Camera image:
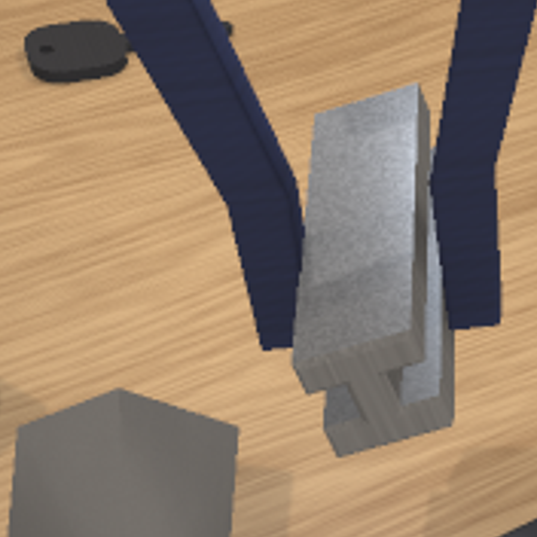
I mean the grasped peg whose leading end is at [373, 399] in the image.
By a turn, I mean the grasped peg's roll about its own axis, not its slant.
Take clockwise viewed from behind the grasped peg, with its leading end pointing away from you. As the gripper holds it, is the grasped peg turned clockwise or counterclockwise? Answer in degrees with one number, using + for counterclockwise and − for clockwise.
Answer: -12
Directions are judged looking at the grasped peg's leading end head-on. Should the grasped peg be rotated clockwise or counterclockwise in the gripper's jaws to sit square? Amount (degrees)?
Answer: 12 degrees clockwise
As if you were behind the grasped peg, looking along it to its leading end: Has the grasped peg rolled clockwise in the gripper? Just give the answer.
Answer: yes
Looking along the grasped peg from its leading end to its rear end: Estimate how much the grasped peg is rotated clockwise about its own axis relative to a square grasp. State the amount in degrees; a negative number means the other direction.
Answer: -12
